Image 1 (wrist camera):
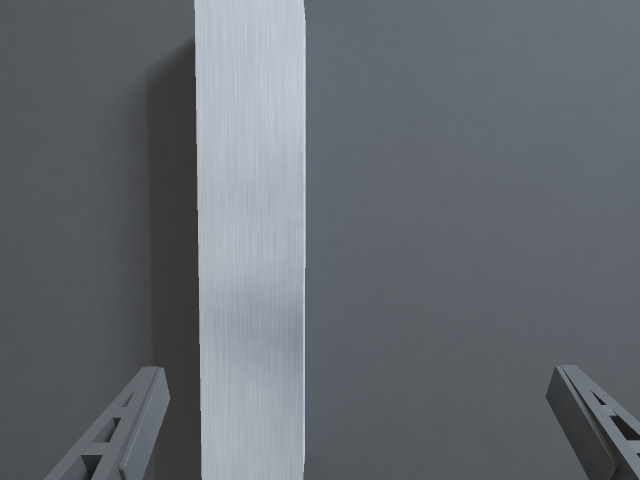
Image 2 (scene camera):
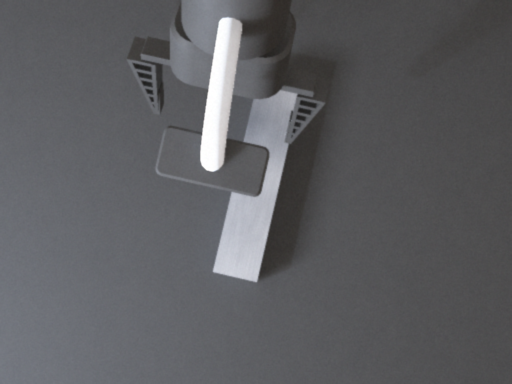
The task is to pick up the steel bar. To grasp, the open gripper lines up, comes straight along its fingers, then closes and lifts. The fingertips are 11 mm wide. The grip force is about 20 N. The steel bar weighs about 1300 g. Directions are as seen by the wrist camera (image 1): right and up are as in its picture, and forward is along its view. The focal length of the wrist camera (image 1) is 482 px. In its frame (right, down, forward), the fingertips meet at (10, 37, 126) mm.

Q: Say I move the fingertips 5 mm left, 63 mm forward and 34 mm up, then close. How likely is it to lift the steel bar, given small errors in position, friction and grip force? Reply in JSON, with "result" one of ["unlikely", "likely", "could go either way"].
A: {"result": "could go either way"}
